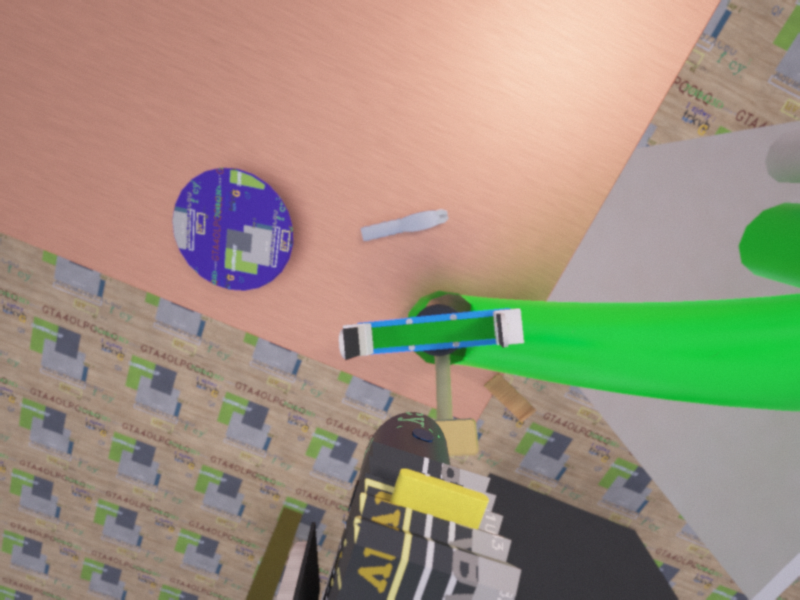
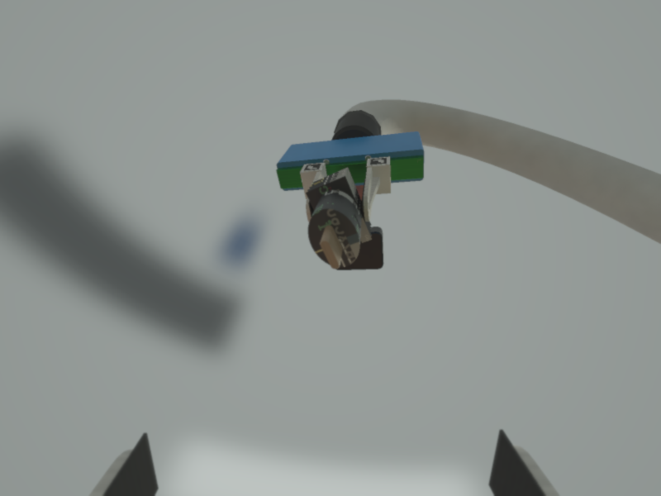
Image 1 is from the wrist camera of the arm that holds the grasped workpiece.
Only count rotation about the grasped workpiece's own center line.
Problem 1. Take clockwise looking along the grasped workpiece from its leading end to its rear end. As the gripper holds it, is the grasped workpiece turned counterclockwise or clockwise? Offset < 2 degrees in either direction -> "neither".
counterclockwise

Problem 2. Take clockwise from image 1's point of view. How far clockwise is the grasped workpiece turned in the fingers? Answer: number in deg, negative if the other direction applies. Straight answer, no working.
17

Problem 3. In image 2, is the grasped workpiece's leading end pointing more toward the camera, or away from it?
toward

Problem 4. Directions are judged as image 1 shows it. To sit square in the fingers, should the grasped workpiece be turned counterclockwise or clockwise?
counterclockwise
